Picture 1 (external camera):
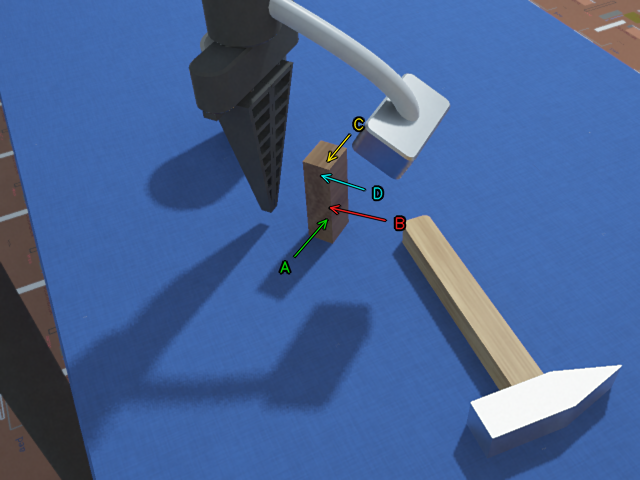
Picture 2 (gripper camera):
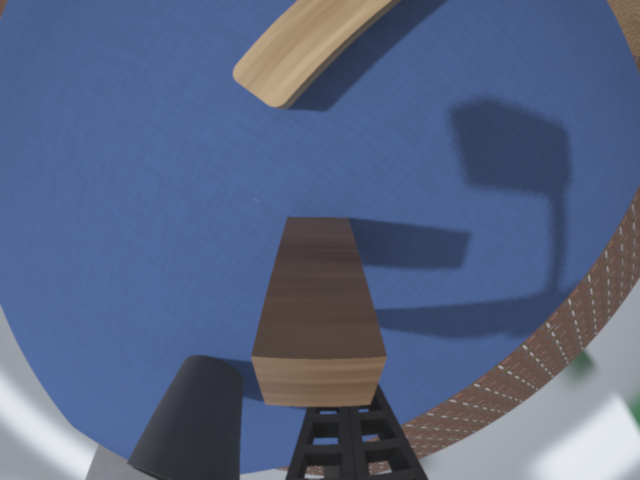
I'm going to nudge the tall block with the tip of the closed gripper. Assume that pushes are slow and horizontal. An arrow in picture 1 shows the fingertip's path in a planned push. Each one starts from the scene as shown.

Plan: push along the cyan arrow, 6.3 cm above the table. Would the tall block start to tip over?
Yes.

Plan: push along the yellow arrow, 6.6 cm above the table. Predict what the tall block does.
It starts to tip over.
